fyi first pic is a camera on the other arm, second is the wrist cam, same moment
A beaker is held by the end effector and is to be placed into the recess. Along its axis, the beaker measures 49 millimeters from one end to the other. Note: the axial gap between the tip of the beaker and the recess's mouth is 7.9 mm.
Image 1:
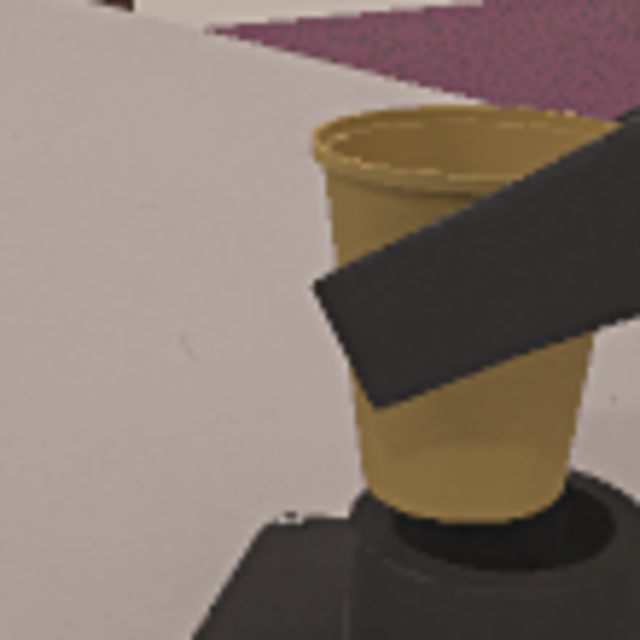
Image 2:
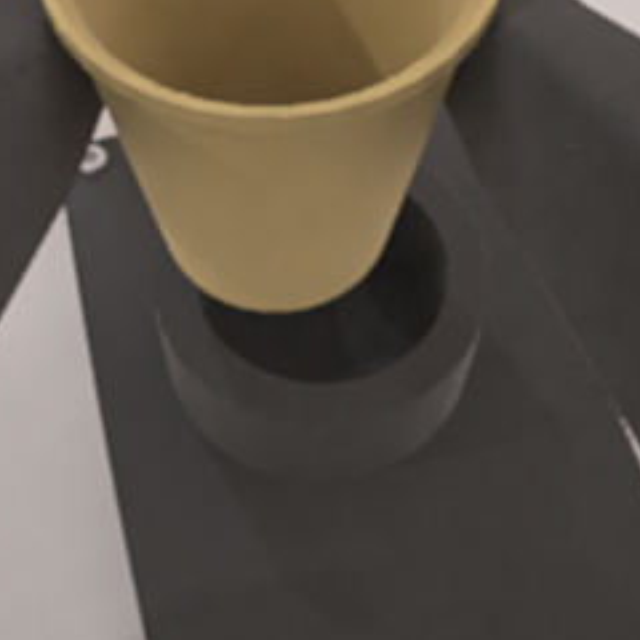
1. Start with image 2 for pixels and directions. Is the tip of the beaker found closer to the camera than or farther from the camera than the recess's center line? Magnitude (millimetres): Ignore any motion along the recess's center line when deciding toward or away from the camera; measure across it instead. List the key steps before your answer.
Image 2: tip at [276, 211], recess at [321, 268]
Image 1: tip at [462, 477], recess at [500, 517]
Let g be the gap along the axis, d the offset away from image 2's camera, and s the offset to the right in image 2
s ≈ -5.8 mm
In image 2 it looks 6.9 mm out along the axis: 0.49 g + 0.87 d + 0.04 s = 6.9
In image 1 it looks 5.3 mm out along the axis: 0.9 g + 0.16 d + 0.41 s = 5.3
Solving: g = 7.9 mm, d = 3.8 mm
Answer: 3.8 mm farther

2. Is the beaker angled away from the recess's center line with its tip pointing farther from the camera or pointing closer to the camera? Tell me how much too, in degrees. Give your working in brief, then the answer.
If it were straight, the beaker would be seen about 32° from end-on
It's seen about 32° from end-on
Its back end leans 32 - 32 = 0°
Answer: 0°

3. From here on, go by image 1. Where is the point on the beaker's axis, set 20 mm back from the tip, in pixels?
[467, 343]

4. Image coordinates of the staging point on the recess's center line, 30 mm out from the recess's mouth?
[509, 321]

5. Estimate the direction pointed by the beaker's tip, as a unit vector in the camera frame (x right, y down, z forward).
[0.00, 0.95, 0.31]

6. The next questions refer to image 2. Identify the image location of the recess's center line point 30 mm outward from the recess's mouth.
[326, 131]

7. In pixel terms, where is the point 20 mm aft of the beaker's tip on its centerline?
[274, 116]

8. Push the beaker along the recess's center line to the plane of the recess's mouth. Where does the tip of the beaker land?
[276, 243]

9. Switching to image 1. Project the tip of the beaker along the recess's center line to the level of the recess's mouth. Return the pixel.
[460, 527]

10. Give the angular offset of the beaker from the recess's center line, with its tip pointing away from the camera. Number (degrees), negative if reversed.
0

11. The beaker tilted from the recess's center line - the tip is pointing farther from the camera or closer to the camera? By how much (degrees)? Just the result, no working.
0°
